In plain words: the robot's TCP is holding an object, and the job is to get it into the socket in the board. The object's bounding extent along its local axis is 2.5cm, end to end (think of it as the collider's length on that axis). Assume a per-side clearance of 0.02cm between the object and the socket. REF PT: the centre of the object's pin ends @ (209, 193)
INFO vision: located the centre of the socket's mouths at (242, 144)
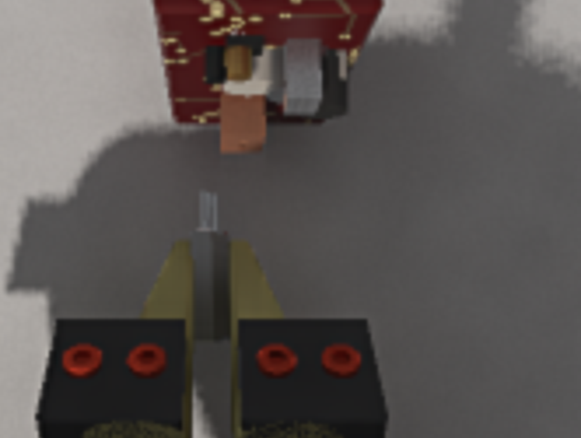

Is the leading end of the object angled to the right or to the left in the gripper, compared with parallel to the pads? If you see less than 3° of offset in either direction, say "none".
none
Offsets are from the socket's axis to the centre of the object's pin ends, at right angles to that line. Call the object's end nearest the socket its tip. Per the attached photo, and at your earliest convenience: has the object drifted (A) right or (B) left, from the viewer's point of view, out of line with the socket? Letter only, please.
B
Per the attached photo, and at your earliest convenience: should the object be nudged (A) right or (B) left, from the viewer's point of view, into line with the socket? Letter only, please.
A
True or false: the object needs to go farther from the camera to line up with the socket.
False
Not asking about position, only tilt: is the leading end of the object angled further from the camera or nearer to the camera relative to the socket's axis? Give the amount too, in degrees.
2° nearer
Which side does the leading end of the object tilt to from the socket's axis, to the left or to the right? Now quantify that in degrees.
2° left
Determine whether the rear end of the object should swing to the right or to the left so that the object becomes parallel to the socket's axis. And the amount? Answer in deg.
2° left
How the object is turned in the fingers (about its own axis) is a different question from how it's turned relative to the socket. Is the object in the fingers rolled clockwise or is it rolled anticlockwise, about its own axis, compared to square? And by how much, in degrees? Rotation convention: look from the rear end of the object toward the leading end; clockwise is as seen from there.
Can't tell exactly from this view: somewhere between 5° anticlockwise and 52° anticlockwise. I'd look again from closer, or from another side.
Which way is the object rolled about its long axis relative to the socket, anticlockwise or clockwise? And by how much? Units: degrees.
Unclear from this view: probably between 2° anticlockwise and 49° anticlockwise. A closer look or another angle would help.
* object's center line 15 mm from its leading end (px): (212, 282)
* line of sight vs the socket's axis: 76°
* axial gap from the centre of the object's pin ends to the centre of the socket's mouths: 7 mm
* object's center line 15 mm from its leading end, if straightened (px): (209, 281)
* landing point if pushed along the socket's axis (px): (209, 155)
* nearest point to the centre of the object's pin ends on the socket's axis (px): (242, 184)
